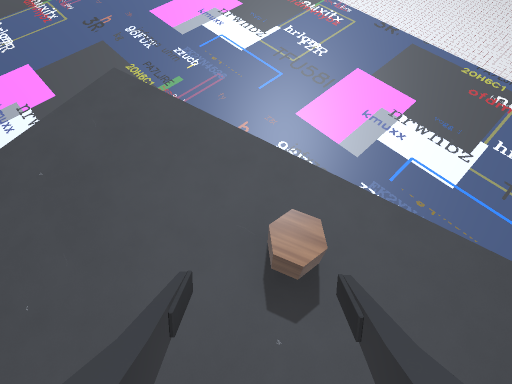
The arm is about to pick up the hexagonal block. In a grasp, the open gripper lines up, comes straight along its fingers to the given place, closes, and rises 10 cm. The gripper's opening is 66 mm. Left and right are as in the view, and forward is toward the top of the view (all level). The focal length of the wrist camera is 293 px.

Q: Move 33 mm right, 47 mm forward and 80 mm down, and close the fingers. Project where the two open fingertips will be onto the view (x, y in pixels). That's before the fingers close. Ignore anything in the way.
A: (262, 246) and (347, 247)

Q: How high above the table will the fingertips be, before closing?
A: 14 mm

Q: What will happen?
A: It's held firmly, and lifts cleanly.
